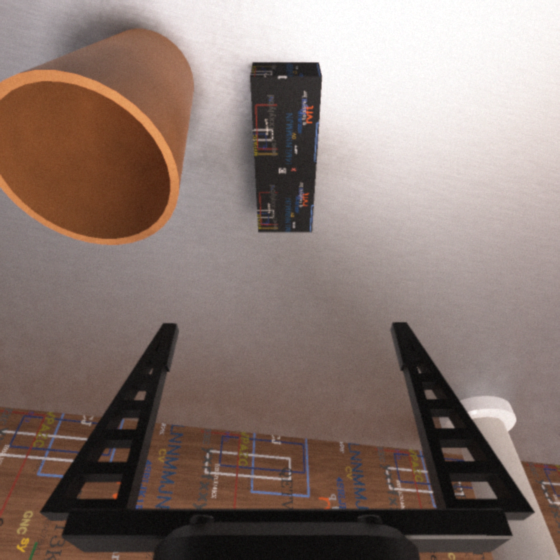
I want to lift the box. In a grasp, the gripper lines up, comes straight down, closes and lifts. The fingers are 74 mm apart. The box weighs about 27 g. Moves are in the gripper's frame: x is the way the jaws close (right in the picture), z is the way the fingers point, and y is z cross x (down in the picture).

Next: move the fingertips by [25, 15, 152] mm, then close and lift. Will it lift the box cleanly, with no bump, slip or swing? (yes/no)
no

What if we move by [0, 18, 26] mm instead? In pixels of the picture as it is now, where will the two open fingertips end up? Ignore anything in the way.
[198, 305] and [372, 304]

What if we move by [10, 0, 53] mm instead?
[221, 233] and [389, 232]
